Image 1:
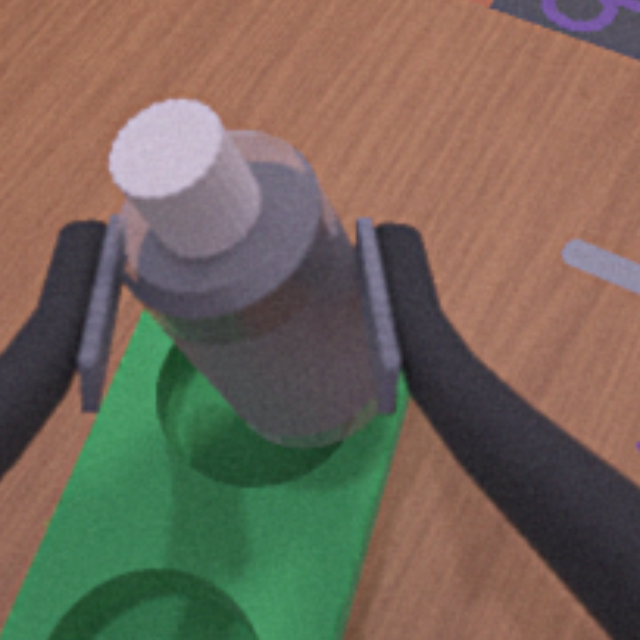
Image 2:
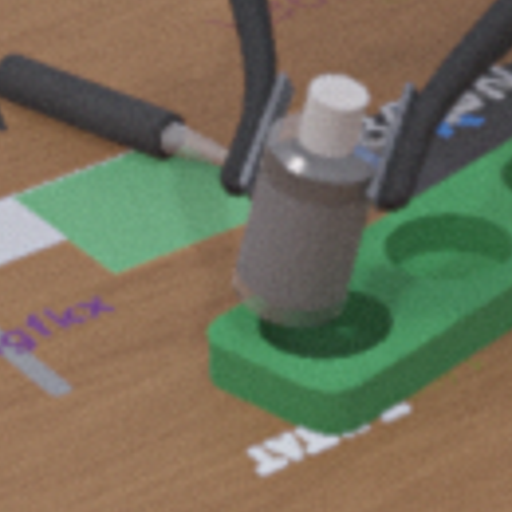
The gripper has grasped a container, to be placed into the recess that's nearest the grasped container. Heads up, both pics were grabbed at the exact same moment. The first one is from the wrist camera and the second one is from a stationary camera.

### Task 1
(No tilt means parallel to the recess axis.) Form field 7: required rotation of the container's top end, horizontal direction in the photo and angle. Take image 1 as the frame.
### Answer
Right, 14°

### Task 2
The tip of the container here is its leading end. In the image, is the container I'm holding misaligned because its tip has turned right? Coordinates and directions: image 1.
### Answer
Yes
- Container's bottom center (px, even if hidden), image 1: (317, 369)
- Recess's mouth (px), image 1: (257, 388)
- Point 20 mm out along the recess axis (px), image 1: (245, 322)
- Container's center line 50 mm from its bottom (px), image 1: (179, 168)
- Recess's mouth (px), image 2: (325, 323)
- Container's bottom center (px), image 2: (286, 297)
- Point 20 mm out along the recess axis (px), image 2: (322, 242)
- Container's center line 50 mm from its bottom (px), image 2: (335, 107)
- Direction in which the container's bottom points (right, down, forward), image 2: [-0.15, 0.79, 0.59]
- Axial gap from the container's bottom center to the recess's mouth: 4.8 mm
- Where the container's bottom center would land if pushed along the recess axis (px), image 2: (287, 316)
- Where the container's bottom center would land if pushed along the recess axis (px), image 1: (318, 384)
